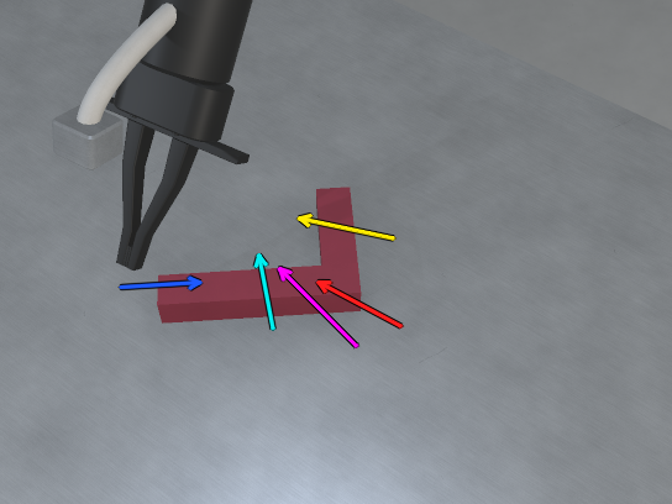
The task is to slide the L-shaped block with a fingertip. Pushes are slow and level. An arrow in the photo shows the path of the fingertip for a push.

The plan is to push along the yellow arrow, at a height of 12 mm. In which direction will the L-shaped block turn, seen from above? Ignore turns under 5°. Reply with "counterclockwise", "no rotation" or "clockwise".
counterclockwise
